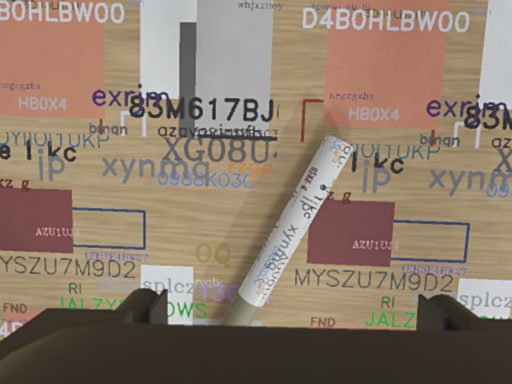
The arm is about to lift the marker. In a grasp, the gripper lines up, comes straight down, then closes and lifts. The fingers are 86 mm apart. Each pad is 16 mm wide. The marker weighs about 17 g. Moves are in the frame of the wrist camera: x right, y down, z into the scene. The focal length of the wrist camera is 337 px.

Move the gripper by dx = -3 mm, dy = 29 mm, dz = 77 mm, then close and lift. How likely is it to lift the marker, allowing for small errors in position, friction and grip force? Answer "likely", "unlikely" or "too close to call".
likely

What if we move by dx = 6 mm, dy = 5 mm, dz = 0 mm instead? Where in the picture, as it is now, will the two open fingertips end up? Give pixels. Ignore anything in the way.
(186, 324) and (434, 330)

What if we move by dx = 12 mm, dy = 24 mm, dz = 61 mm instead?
(220, 315) and (383, 318)

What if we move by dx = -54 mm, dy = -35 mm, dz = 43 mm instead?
(79, 206) and (259, 209)
